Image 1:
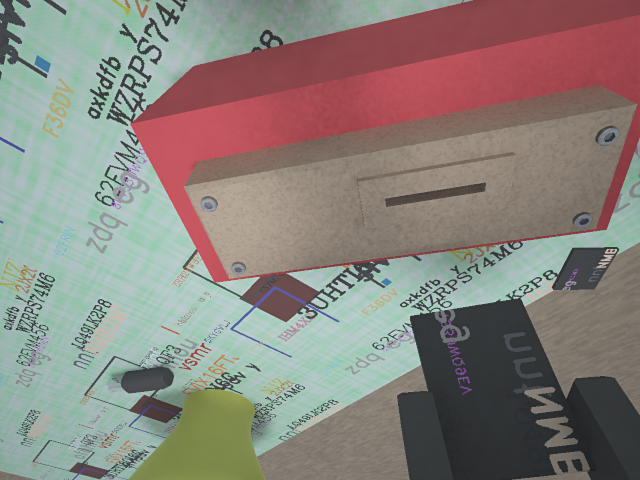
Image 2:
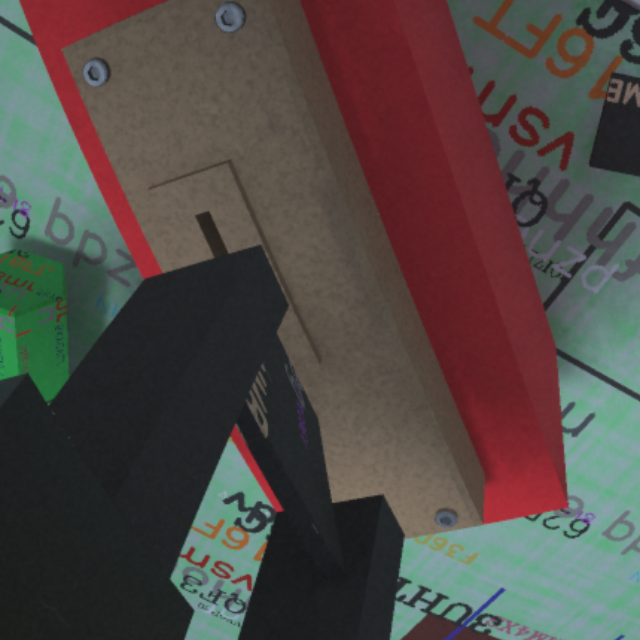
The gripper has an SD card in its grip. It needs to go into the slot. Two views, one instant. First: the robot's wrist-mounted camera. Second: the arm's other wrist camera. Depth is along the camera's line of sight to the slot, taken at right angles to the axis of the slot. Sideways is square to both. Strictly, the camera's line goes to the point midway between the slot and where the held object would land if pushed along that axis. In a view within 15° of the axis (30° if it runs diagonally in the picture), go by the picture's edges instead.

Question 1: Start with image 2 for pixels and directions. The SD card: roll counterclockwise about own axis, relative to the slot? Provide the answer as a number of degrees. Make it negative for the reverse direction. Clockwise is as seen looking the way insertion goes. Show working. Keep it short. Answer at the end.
Across its leading end, its midline runs from (266, 347) to (281, 341)
Matched to the slot, that would run from (266, 347) to (281, 341)
So it's rolled about 0°
Answer: 0
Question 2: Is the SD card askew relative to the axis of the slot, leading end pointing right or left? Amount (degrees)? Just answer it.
9° left
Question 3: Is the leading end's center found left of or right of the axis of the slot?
Right
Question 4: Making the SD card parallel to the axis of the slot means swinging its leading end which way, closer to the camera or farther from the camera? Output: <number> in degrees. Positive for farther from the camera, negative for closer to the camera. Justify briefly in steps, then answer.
Leading end at (273, 344)
30 mm back along its center line: (281, 476)
If it were straight, that would be at (200, 514)
The difference has a component of 58.3 px closer to the camera
At about 6.97 px/mm, that's 58.3 / 6.97 = 8.4 mm
Its tail end leans asin(8.4 / 30) = 16° that way, so its leading end points farther from the camera
Answer: -16
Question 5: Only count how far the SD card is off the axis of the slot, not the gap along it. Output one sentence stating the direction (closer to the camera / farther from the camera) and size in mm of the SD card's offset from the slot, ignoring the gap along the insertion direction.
The SD card is 11.6 mm closer to the camera.
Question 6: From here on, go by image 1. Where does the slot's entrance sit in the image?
(434, 195)
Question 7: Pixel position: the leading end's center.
(463, 308)
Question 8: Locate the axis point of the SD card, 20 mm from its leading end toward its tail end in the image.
(496, 404)
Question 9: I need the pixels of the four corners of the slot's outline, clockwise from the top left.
(385, 198), (486, 182), (485, 191), (385, 207)
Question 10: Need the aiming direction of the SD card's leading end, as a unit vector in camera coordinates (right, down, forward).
[-0.09, -0.83, 0.55]
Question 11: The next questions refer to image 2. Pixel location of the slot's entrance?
(233, 281)
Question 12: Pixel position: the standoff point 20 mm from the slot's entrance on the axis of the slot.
(191, 352)
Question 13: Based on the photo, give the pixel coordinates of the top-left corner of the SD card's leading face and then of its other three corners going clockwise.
(227, 263), (242, 257), (318, 418), (303, 423)
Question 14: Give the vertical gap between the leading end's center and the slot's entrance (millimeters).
24.7
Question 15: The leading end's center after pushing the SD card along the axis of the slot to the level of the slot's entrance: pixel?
(315, 254)
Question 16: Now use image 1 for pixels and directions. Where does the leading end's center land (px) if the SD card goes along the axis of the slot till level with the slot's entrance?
(437, 239)
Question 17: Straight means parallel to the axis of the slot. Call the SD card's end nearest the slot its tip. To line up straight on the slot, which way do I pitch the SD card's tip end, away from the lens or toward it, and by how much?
Away from the lens, 19°
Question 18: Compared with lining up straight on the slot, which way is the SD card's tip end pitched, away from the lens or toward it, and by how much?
Toward the lens, 19°
